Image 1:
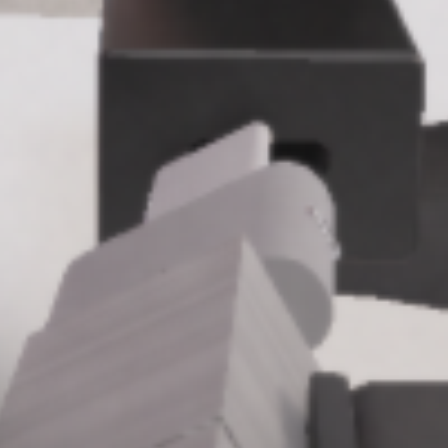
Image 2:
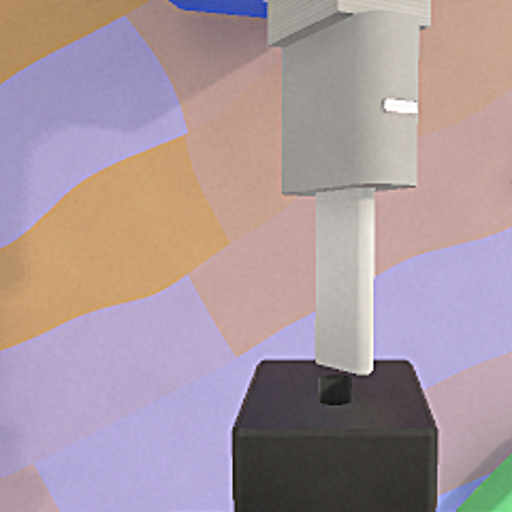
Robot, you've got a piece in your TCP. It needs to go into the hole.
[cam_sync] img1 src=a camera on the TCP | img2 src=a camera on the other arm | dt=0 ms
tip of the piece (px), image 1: (213, 155)
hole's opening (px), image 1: (259, 159)
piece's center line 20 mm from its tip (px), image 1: (186, 299)
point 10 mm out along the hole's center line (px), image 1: (269, 225)
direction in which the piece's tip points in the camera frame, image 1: [0.12, -0.22, 0.97]
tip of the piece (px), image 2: (342, 367)
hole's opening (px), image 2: (335, 388)
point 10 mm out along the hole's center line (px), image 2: (335, 260)
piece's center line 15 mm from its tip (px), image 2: (344, 179)
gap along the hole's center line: 0.9 mm
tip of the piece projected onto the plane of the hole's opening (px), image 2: (342, 379)
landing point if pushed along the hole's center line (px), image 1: (212, 149)

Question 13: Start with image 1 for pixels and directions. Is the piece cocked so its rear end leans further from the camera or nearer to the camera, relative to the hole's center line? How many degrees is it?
1° nearer

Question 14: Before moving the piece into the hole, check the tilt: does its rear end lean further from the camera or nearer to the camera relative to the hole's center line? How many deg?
1° nearer

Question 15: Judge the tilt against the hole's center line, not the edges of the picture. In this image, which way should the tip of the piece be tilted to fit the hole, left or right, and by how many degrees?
Left, 6 degrees

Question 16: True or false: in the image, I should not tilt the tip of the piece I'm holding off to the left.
False

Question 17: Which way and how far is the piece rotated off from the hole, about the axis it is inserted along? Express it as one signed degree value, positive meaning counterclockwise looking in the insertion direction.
+30°

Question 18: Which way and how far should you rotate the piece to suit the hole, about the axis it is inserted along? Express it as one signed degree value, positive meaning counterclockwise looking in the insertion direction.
-30°

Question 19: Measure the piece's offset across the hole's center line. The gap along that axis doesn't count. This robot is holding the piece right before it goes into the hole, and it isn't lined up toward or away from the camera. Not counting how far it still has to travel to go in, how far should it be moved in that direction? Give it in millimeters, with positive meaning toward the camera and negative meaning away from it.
-1.0 mm

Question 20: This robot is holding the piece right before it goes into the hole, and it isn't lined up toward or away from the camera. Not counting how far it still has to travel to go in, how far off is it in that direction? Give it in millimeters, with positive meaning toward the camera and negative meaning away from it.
+1.0 mm

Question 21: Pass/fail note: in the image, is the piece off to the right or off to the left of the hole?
Off to the left

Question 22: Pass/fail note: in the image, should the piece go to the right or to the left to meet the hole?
To the right

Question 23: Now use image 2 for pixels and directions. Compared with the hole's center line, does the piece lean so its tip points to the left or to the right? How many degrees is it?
0°

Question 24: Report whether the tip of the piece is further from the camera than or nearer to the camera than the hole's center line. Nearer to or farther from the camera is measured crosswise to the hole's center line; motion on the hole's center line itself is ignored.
further
